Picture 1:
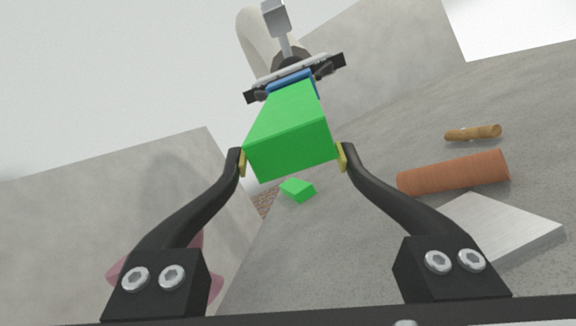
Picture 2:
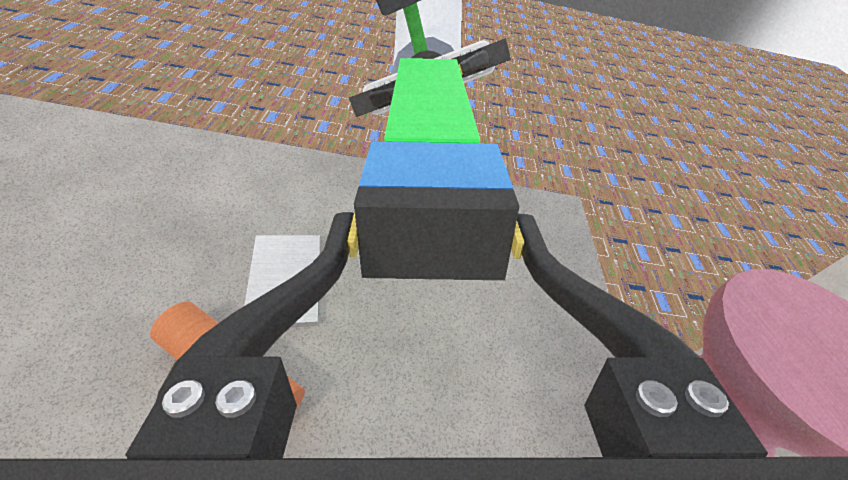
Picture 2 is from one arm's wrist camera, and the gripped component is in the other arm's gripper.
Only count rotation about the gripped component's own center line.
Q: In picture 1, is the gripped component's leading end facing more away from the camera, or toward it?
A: away
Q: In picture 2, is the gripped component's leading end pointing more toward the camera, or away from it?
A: toward
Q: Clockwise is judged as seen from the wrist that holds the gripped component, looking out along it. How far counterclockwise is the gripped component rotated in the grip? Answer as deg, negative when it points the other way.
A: 20
